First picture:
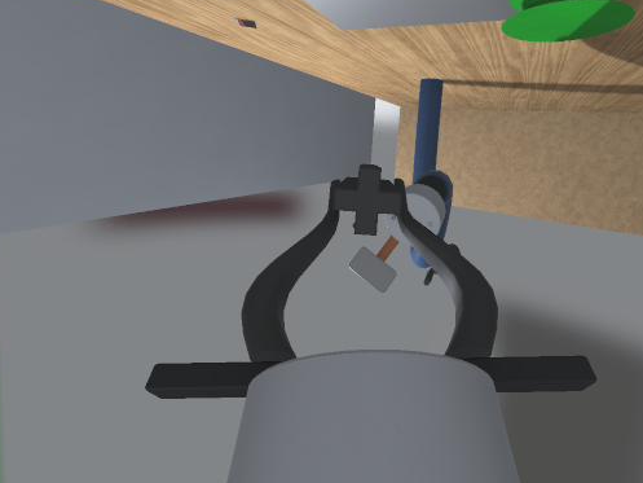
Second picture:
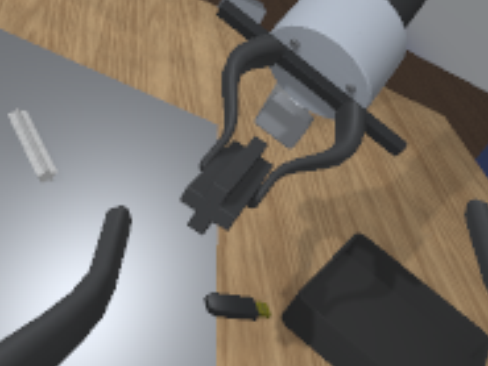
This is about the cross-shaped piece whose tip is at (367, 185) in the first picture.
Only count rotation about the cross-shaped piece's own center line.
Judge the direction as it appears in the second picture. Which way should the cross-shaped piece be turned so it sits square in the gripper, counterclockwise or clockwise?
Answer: Clockwise

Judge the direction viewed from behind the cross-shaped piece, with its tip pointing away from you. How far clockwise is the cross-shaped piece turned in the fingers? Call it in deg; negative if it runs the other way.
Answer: +5

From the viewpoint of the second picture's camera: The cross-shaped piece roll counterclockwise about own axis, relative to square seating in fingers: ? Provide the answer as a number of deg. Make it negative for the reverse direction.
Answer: +5

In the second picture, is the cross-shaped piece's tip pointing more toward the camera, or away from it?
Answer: Toward
